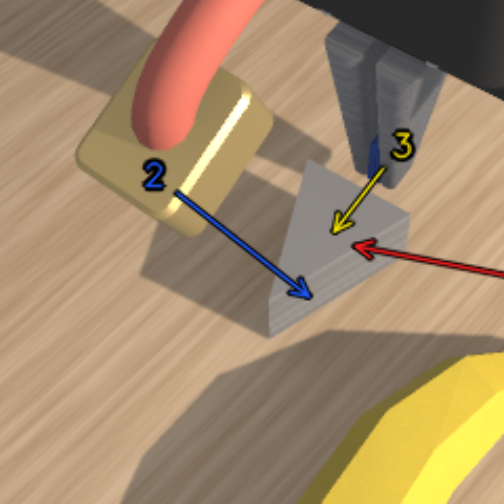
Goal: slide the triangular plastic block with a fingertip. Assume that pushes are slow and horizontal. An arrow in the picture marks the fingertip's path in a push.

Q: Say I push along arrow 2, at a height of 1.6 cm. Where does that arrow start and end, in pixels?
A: From (177, 193) to (308, 296)

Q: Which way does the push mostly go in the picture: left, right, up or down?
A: right

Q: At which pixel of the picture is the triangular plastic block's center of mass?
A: (328, 243)

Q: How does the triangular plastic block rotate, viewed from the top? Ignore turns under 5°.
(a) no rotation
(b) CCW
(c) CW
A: b
